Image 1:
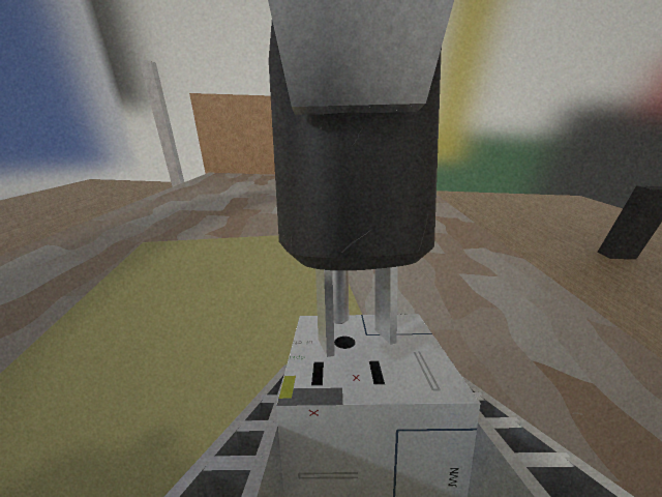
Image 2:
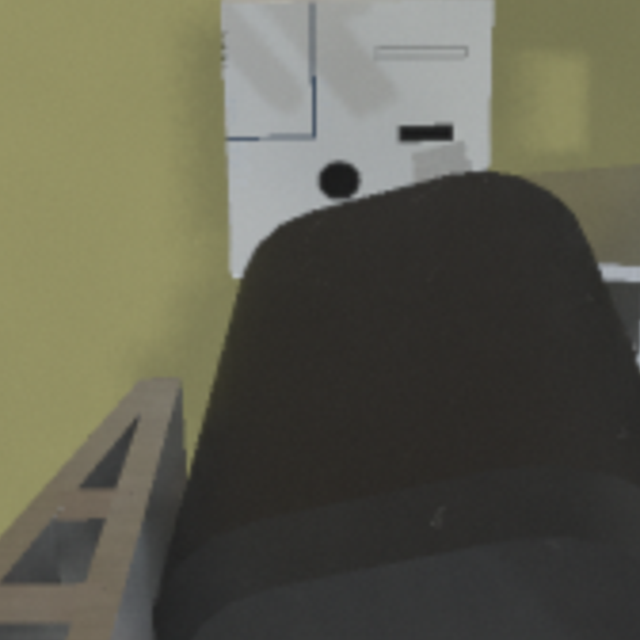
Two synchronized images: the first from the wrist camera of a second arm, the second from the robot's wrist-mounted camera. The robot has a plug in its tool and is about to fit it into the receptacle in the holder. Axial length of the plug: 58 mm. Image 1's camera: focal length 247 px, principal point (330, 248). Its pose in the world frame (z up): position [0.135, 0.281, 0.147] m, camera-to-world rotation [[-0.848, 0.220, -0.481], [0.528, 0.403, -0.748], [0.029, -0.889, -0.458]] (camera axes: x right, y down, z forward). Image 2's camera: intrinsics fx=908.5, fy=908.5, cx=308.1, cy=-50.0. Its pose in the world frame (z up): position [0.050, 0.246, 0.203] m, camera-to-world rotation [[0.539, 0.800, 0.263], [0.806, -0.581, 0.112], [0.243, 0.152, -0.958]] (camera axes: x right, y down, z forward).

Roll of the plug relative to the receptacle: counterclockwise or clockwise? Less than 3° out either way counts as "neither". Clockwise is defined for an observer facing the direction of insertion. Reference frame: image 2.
Counterclockwise

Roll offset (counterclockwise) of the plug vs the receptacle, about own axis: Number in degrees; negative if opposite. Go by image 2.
17

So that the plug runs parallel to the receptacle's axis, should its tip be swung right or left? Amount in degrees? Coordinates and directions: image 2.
5° left

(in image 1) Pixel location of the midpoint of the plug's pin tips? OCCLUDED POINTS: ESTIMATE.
(347, 331)

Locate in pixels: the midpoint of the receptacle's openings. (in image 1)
(345, 356)

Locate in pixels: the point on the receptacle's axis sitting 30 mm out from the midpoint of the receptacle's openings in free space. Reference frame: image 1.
(344, 231)

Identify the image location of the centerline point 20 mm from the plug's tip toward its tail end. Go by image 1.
(346, 240)

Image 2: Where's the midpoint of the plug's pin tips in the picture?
(413, 209)

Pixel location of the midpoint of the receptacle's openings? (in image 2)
(384, 180)

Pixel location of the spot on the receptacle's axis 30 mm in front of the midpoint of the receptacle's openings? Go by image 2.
(411, 323)

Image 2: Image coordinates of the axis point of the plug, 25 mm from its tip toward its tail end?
(421, 343)

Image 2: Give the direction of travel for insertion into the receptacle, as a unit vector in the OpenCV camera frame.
[0.00, -0.21, 0.98]

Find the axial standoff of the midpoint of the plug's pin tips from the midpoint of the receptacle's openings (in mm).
8

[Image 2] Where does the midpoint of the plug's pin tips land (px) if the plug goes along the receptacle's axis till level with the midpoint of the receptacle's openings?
(405, 177)

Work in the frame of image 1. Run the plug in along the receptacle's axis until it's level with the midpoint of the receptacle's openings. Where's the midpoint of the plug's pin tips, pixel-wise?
(347, 364)
